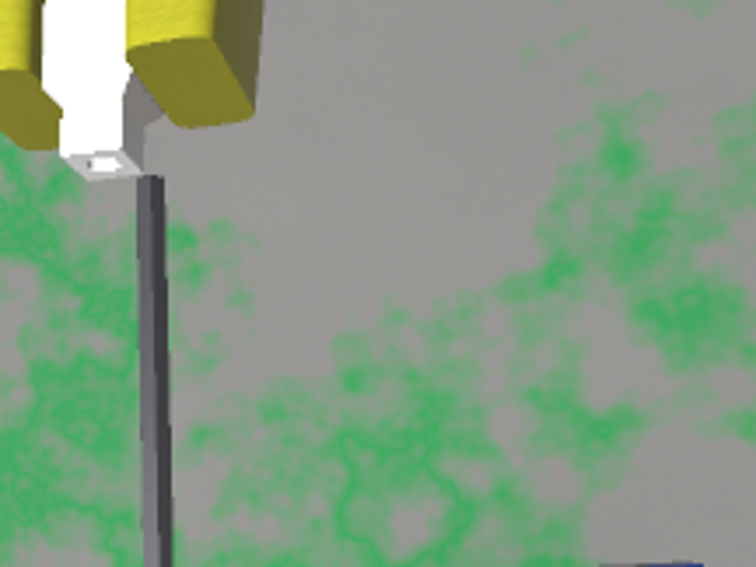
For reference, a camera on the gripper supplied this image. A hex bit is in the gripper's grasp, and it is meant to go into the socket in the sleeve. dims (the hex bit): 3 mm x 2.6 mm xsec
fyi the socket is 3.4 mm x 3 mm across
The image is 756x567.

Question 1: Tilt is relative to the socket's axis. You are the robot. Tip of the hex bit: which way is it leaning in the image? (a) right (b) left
b
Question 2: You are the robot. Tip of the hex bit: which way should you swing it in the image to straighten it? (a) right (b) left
a
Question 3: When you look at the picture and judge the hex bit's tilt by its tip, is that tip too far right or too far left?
The tip is too far left.
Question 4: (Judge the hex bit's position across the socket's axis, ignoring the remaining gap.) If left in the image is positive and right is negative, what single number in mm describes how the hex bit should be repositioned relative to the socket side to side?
+4 mm
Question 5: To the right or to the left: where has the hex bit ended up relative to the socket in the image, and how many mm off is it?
To the right, 4 mm
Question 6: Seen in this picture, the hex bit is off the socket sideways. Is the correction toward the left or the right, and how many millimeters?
Toward the left, 4 mm
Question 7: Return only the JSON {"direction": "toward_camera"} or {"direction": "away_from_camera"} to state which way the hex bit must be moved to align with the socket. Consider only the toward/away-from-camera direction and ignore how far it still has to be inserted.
{"direction": "away_from_camera"}
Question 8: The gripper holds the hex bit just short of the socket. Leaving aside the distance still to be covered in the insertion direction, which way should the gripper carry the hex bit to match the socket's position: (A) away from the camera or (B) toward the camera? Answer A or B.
A
